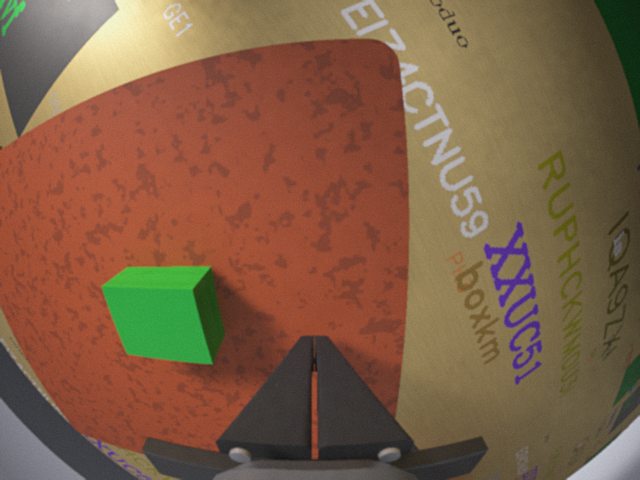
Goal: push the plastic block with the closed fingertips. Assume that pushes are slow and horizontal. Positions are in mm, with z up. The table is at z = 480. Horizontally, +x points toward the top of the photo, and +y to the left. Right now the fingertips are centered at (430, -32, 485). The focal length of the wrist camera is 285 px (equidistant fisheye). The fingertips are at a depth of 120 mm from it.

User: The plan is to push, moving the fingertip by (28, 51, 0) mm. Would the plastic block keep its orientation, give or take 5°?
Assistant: No

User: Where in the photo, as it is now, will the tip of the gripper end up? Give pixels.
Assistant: (193, 281)

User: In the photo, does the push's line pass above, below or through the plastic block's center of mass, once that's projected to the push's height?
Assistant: Above it
